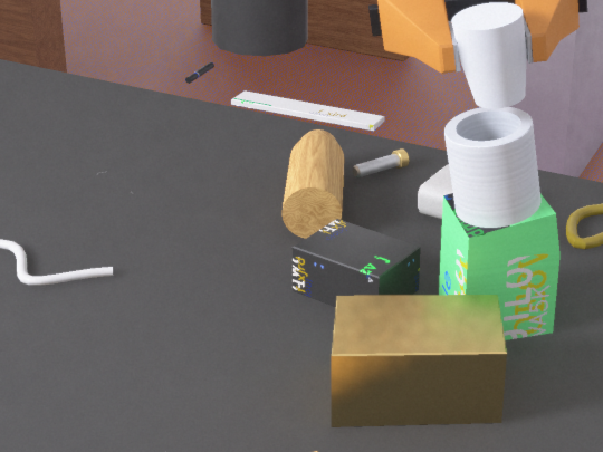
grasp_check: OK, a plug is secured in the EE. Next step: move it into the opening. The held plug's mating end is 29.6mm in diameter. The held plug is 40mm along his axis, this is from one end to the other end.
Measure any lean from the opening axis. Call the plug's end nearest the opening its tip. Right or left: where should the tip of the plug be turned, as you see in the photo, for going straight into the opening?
left

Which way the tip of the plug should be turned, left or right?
It should be turned to the left.

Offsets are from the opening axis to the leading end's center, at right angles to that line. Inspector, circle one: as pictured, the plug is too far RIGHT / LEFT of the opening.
Right

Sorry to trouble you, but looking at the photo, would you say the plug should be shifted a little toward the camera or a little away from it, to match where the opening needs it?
toward
